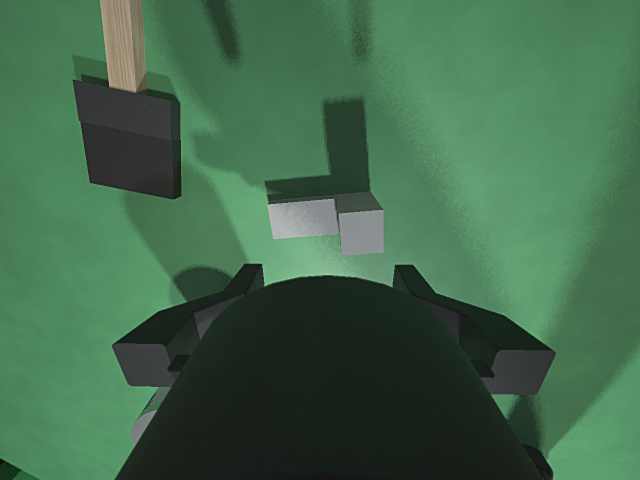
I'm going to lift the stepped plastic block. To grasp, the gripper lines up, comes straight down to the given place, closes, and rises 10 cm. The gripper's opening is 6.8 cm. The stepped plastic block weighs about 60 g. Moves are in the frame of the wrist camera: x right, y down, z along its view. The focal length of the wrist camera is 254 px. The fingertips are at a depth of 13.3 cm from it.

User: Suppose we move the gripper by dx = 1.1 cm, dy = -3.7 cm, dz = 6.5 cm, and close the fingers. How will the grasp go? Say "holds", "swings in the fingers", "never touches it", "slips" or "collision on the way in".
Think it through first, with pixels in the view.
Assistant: Open fingertips: (296, 215) and (383, 215)
Their height above the table: 1.8 cm
Way in: clear.
The fingers overlap it by 3.6 cm from their tips.
Width at the pads: 2.8 cm
Once gripped, the pads press on it head-on.
Weight: about 60 g
Center of mass: (338, 219), 1.4 cm horizontally from the middle of where it's gripped
The pads can hold that.
Answer: holds

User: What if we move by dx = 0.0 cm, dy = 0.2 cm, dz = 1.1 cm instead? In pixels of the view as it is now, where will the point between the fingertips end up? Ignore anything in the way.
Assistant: (327, 276)

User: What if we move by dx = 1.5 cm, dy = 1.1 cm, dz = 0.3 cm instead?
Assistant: (355, 294)

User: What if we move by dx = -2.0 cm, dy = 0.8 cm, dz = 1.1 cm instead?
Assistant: (291, 286)

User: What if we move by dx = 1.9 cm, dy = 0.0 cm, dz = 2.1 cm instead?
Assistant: (358, 270)
